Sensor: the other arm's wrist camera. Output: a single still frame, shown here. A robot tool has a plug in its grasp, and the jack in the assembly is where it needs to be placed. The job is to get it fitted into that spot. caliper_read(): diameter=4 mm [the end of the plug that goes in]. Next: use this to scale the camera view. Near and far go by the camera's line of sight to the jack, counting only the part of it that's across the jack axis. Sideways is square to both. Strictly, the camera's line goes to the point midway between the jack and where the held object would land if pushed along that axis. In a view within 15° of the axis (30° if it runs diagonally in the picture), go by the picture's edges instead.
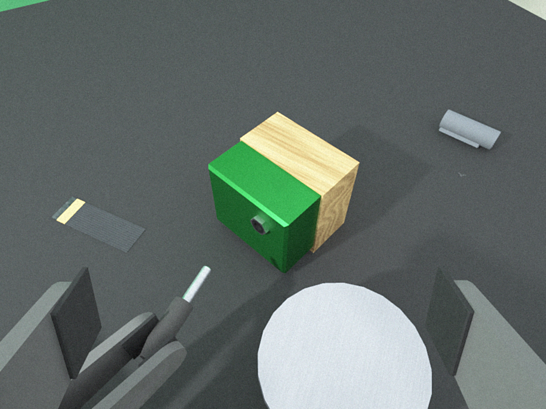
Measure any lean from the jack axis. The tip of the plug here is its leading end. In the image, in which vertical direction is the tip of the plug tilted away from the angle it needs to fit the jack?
Up
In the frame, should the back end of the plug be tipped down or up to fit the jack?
up
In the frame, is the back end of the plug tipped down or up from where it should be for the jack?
down
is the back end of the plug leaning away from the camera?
no
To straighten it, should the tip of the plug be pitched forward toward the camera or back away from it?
The tip should be pitched forward toward the camera.
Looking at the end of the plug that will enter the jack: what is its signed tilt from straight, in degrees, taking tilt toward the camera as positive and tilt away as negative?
-10°
